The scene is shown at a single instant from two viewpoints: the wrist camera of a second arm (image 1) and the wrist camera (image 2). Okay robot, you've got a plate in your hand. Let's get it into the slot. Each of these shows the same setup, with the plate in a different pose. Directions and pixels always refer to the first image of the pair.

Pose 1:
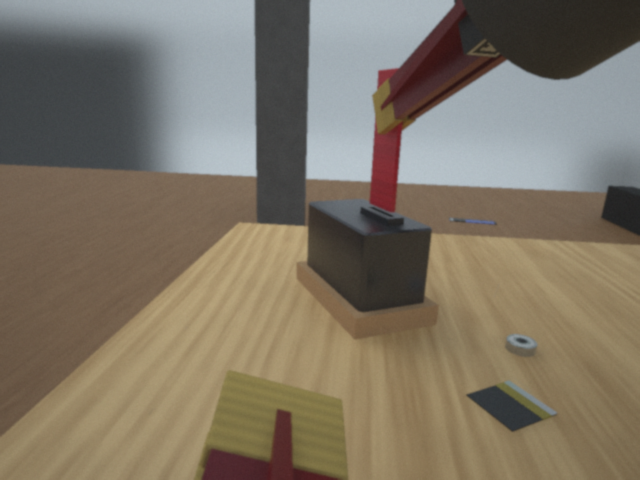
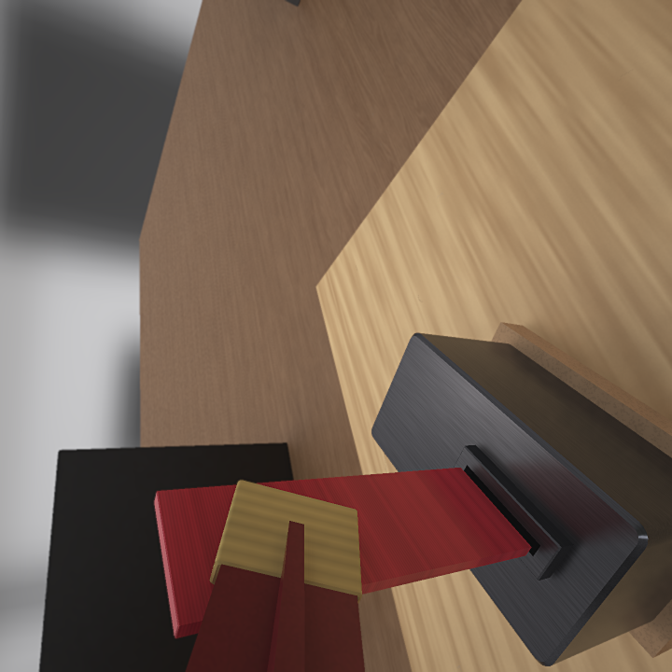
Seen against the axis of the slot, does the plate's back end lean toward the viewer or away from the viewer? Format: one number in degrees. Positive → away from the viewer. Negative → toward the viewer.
0
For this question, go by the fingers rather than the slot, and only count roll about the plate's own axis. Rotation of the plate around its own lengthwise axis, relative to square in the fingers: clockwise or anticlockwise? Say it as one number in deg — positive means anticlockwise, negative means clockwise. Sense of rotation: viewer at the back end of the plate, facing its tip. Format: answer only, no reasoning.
0
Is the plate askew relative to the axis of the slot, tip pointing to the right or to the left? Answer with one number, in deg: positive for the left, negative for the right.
0
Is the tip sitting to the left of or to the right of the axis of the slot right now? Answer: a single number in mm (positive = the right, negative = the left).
0
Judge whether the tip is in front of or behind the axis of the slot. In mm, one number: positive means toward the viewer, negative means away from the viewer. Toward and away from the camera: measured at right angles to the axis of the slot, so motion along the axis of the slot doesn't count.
0
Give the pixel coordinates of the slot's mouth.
(381, 211)
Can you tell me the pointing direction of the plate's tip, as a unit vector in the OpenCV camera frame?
[-0.03, 0.95, 0.30]

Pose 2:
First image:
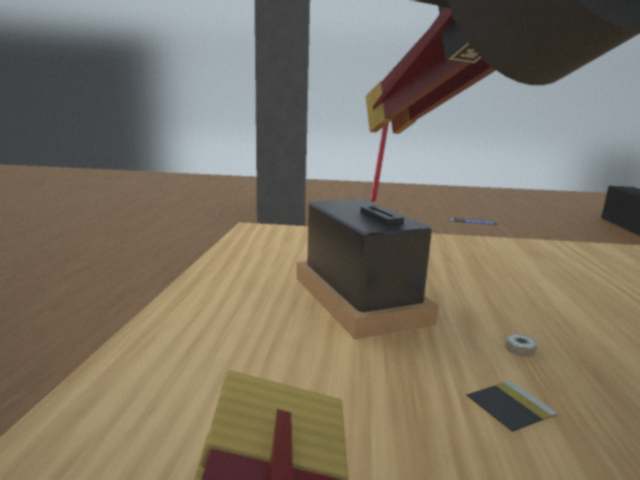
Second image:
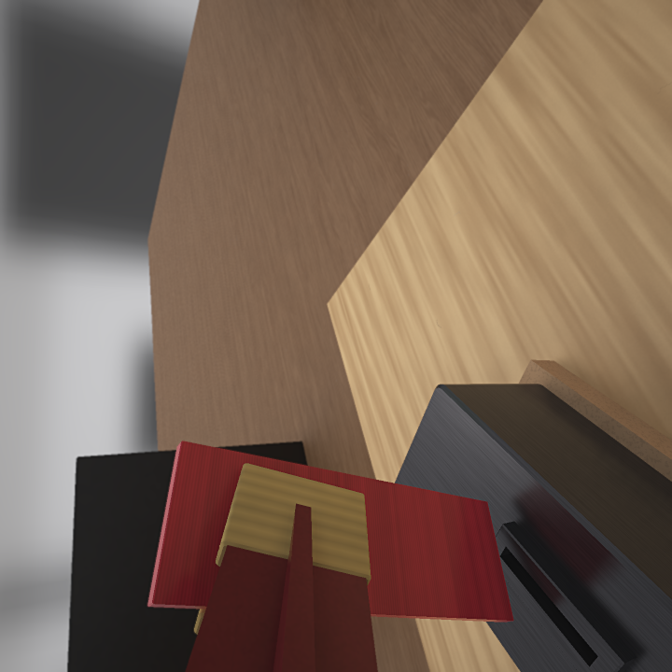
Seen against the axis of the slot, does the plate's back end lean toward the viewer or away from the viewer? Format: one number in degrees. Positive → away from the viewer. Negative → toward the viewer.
14
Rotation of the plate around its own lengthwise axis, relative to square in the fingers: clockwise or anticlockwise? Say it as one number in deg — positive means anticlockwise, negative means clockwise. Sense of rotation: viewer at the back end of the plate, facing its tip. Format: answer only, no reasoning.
-28
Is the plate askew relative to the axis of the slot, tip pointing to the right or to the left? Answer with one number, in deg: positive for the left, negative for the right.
5
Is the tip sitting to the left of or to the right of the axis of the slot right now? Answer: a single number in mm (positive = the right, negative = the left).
-6
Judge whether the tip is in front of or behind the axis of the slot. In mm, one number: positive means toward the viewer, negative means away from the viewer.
-11
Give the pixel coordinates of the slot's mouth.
(381, 211)
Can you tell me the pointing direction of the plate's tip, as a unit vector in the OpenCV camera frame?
[-0.15, 0.98, 0.08]

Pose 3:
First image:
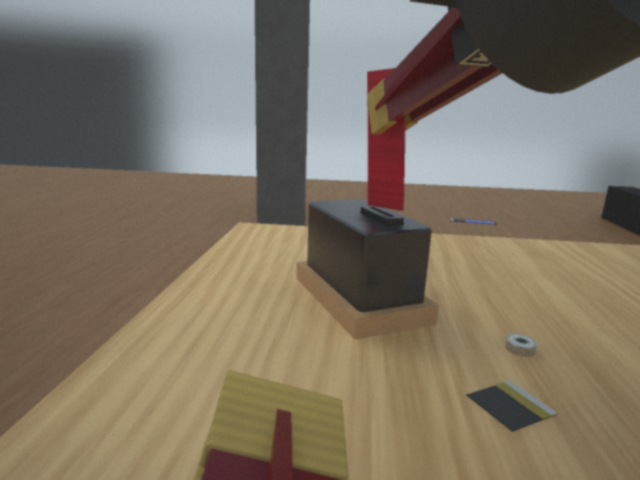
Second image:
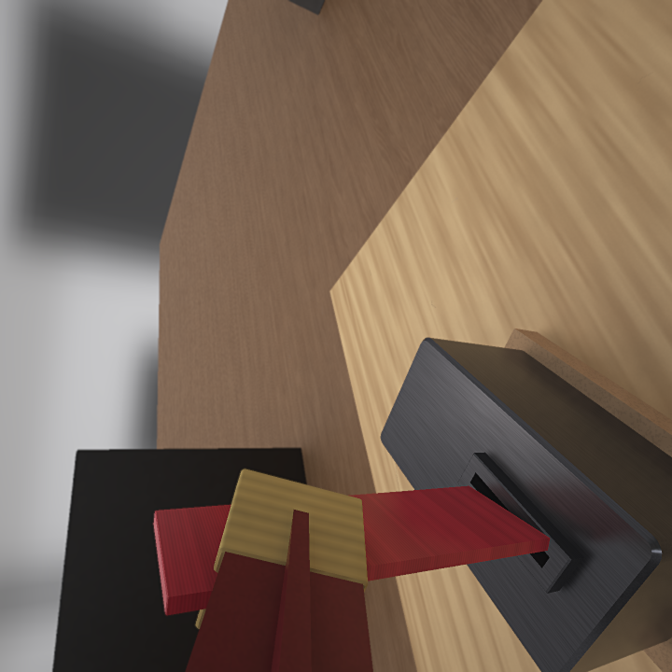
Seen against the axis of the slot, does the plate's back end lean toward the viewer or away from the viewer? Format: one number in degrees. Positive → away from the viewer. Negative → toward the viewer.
0
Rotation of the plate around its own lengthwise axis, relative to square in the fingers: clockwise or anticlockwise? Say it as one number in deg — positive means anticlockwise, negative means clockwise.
20
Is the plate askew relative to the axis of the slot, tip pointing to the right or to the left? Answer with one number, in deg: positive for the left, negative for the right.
-4
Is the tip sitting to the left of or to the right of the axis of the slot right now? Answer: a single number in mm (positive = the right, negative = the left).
2
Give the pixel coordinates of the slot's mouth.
(381, 211)
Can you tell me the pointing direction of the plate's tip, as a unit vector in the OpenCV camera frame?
[0.04, 0.96, 0.29]

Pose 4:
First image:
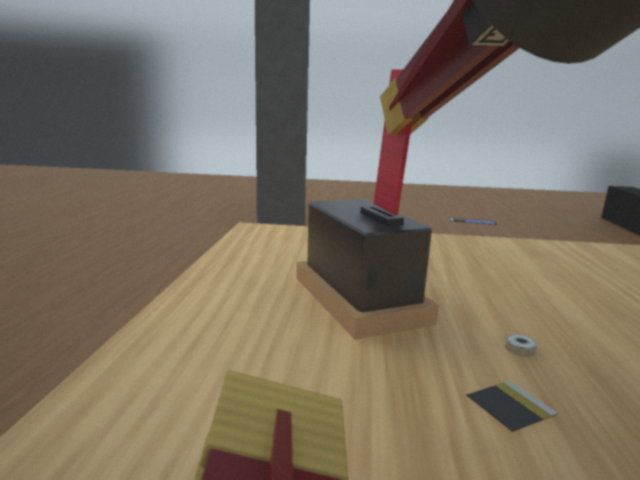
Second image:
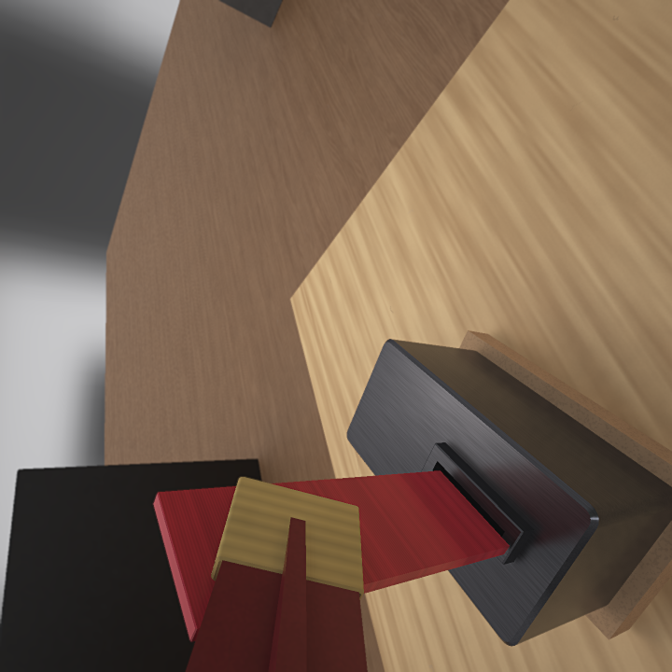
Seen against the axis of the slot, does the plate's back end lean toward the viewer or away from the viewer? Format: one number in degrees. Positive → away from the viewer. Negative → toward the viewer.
-1
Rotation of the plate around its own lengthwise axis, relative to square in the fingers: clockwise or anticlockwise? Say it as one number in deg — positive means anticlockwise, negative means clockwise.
0
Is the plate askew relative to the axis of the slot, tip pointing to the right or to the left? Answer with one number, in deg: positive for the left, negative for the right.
4
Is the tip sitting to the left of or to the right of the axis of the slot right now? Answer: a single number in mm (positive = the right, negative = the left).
2
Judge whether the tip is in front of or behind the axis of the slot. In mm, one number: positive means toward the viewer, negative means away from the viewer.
3
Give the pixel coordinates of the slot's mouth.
(381, 211)
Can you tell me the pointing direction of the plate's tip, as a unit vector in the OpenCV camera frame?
[-0.09, 0.94, 0.33]

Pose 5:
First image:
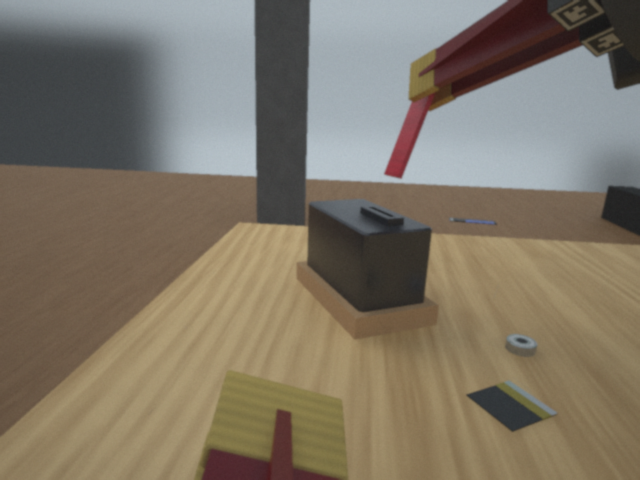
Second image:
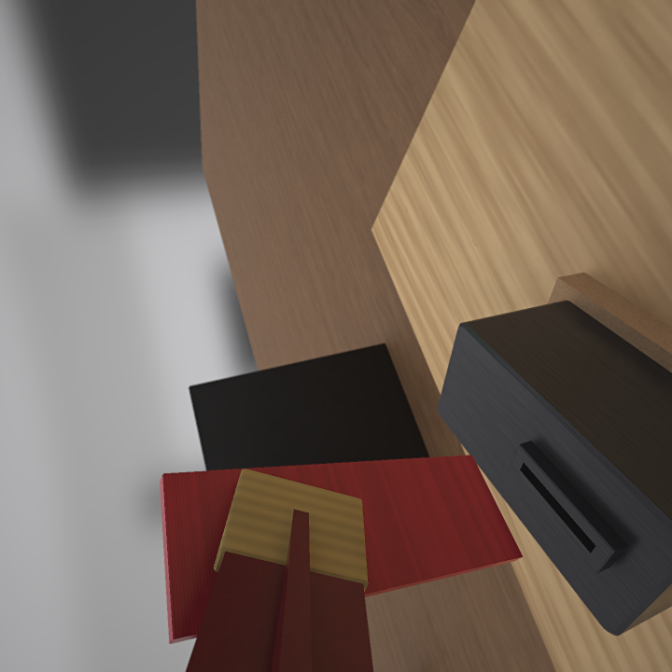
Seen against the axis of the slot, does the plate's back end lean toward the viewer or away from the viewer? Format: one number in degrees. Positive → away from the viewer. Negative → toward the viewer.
11
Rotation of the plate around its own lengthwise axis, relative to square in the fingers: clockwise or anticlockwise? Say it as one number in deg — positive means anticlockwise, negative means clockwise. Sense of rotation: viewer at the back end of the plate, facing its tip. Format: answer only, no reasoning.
-20
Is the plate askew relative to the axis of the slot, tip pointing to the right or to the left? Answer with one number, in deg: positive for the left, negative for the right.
17
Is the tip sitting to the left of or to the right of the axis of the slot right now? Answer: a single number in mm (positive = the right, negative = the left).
5
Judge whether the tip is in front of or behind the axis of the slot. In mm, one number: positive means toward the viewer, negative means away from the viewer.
-6
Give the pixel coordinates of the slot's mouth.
(381, 211)
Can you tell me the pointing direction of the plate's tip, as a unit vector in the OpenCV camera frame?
[-0.34, 0.93, 0.16]
